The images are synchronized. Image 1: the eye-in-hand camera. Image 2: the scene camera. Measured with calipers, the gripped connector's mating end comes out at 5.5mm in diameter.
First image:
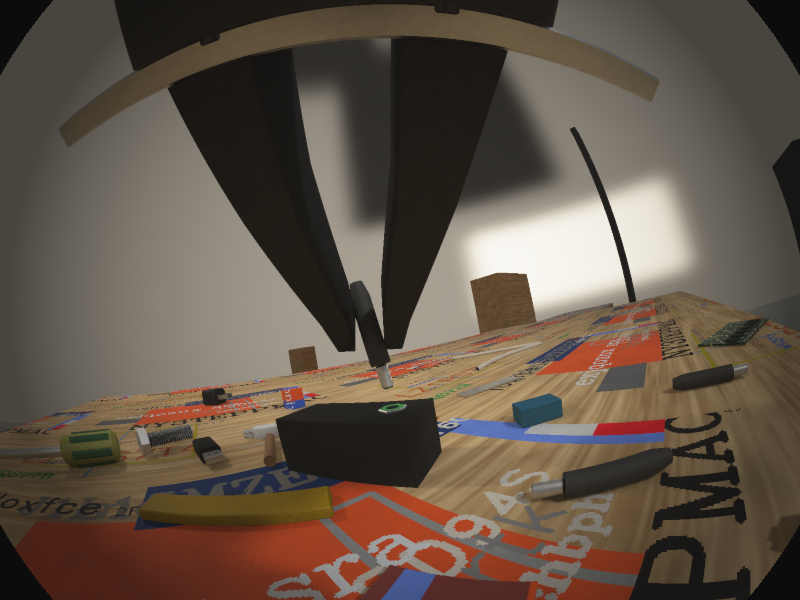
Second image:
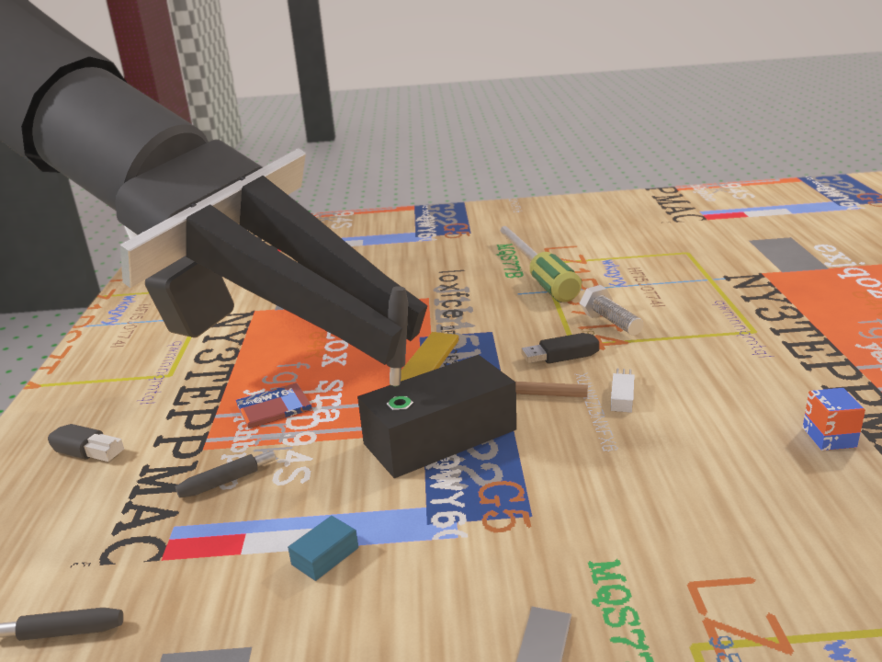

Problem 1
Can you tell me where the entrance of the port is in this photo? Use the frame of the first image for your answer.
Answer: (392, 407)

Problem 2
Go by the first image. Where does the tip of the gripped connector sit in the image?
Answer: (388, 388)

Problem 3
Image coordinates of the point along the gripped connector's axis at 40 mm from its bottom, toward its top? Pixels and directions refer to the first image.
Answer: (361, 302)

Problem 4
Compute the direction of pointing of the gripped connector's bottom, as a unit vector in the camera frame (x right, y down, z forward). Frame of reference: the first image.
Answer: [0.31, 0.94, -0.16]

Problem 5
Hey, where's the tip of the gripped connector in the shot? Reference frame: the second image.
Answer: (394, 384)

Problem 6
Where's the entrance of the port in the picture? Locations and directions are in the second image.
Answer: (399, 402)

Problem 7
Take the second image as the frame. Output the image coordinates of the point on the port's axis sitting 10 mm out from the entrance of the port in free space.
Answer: (398, 384)

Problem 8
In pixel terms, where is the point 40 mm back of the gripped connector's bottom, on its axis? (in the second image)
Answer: (398, 308)

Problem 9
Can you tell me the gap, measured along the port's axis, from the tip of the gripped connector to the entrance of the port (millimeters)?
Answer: 10 mm

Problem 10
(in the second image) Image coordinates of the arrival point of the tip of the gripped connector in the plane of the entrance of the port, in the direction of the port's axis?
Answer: (396, 401)

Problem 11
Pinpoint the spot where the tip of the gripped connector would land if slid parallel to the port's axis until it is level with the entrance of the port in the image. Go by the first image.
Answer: (392, 408)

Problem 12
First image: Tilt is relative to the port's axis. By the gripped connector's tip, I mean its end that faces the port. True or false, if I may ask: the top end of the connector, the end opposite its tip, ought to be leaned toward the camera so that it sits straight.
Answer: True

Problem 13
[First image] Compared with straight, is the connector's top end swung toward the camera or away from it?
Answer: The top end is swung away from the camera.

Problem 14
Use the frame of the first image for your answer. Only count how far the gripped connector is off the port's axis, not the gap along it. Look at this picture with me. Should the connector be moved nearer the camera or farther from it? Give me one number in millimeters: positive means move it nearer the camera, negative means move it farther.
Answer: -2 mm

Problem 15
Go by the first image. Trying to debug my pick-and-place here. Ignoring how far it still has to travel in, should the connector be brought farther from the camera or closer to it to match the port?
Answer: Farther

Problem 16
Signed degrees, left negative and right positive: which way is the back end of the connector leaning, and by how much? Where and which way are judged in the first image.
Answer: -8°

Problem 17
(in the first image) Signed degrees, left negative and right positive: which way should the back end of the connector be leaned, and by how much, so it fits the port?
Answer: +8°

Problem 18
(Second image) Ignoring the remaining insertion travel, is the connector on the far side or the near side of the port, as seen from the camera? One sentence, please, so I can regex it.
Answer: It is on the far side.
